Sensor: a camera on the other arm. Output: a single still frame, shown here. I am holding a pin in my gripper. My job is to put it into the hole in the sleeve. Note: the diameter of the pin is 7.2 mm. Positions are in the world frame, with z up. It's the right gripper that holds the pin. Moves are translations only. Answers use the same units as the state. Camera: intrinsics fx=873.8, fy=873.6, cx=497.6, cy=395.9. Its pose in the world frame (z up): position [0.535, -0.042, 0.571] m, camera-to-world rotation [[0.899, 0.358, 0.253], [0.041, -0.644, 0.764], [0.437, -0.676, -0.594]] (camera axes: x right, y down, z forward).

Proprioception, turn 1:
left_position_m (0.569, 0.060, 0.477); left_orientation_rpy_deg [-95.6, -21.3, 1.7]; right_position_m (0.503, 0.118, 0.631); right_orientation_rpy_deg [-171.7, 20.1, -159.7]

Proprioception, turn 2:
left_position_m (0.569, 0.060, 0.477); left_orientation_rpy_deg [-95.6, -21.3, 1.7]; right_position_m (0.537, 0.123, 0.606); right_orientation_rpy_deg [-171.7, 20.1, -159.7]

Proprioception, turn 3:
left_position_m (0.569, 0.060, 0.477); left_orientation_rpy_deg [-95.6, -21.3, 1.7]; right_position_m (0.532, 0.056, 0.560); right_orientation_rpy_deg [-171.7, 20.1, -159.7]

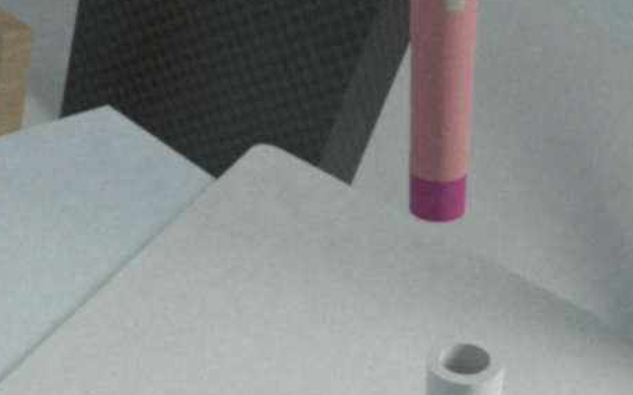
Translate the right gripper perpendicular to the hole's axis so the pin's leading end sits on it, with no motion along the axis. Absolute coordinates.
(0.537, 0.056, 0.562)
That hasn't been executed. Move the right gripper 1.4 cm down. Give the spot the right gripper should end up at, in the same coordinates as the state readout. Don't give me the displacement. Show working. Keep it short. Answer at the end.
Now at (0.532, 0.056, 0.560)
Move by (0.000, 0.000, -0.014)
x: 0.532 + 0.000 = 0.532
y: 0.056 + 0.000 = 0.056
z: 0.560 - 0.014 = 0.546
Answer: (0.532, 0.056, 0.546)
